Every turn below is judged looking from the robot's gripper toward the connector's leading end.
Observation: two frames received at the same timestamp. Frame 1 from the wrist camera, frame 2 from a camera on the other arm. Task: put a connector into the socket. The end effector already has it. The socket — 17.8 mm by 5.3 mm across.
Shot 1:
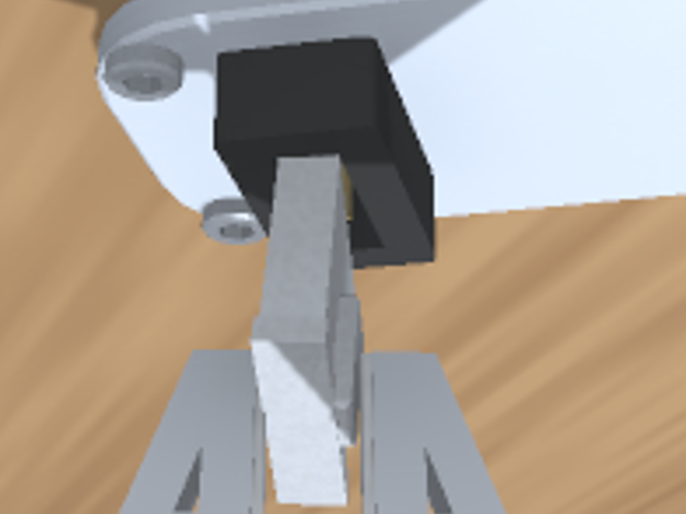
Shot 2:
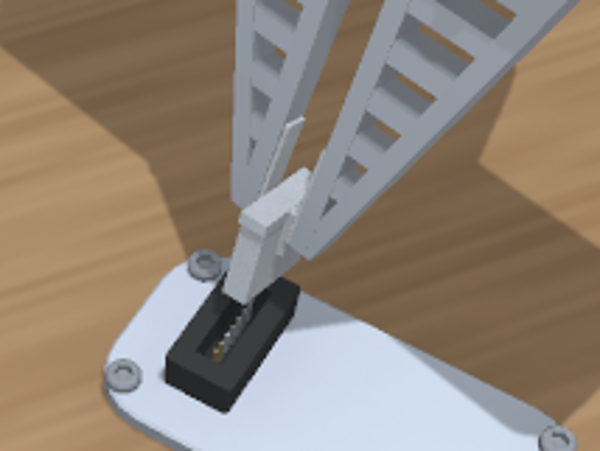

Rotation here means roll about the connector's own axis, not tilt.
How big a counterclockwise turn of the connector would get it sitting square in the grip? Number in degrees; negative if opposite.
-5

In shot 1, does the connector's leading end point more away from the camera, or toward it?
away

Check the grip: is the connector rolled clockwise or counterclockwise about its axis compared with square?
counterclockwise
